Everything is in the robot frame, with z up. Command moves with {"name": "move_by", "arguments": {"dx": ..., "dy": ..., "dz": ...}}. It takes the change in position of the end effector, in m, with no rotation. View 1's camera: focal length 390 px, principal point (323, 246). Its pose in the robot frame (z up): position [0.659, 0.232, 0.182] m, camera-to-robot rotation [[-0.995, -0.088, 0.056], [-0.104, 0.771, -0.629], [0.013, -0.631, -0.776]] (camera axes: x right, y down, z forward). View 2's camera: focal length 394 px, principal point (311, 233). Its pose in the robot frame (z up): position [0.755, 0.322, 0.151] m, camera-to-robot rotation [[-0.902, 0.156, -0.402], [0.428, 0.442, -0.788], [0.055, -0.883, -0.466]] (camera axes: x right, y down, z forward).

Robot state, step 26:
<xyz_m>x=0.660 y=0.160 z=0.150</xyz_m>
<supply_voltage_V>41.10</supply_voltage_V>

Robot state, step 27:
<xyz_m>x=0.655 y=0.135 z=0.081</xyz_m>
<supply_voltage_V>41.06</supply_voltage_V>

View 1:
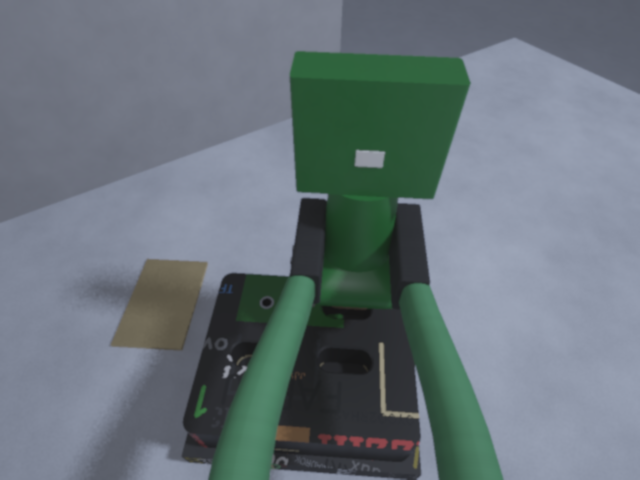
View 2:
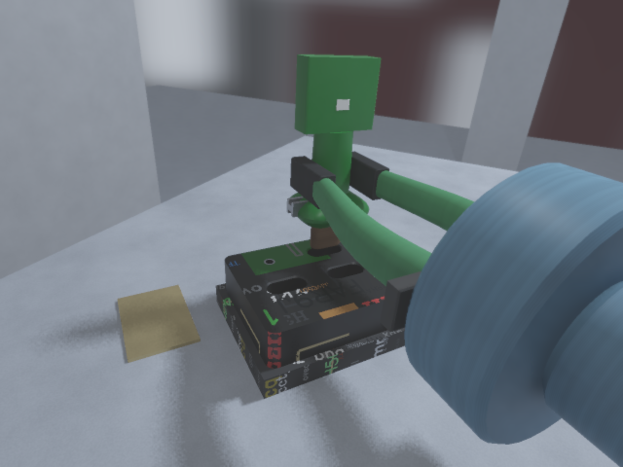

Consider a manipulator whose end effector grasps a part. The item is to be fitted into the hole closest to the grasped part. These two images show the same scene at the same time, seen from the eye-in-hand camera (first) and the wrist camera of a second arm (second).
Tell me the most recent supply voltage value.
41.06 V
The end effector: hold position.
{"name": "move_by", "arguments": {"dx": 0.000, "dy": 0.000, "dz": 0.000}}
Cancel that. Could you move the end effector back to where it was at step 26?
{"name": "move_by", "arguments": {"dx": 0.005, "dy": 0.025, "dz": 0.069}}
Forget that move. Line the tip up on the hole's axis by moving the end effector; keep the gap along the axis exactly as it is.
{"name": "move_by", "arguments": {"dx": 0.001, "dy": 0.002, "dz": 0.000}}
